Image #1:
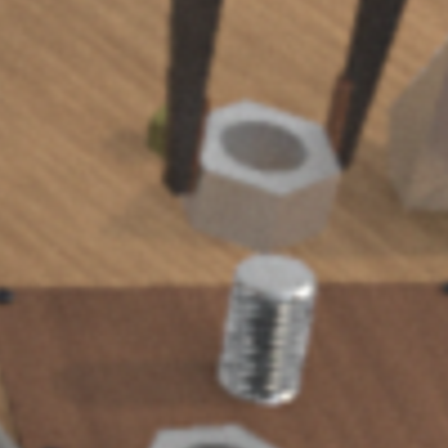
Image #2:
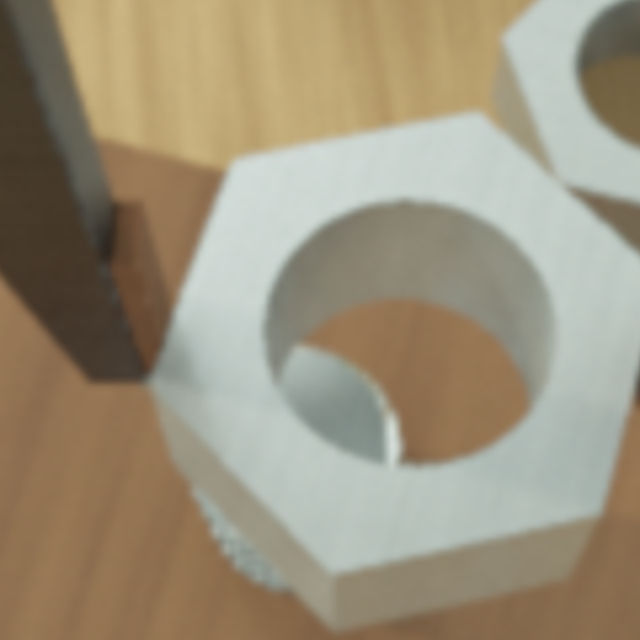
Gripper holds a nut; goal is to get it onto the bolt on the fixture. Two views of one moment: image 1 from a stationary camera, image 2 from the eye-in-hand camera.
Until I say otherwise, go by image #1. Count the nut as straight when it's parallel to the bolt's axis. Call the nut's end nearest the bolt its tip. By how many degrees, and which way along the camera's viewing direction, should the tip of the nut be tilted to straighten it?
6° toward the camera
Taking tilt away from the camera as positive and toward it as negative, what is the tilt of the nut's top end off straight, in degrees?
-6°
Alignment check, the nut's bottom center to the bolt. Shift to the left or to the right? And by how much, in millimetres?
Right, 9 mm
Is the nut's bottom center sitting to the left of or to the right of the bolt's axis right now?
Left
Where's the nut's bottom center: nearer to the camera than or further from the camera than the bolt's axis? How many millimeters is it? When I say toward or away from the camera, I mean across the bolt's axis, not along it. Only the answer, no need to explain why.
Nearer, 4 mm
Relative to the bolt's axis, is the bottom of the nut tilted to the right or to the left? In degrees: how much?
Left, 4°
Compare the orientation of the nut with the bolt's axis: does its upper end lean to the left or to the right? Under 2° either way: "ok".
Right
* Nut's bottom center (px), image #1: (249, 206)
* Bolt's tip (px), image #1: (276, 274)
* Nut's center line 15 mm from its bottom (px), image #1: (261, 153)
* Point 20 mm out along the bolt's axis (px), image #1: (288, 200)
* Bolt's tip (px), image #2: (291, 446)
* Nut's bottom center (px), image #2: (402, 416)
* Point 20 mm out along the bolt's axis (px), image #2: (282, 392)
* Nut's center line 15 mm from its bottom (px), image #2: (409, 339)
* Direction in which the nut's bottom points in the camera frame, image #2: [0.00, 0.32, 0.95]
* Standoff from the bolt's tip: 19 mm
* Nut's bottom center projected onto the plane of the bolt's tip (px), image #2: (395, 464)
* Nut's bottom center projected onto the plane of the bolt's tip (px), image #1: (238, 277)
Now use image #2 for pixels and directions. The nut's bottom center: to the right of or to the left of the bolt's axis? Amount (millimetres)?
Right, 9 mm
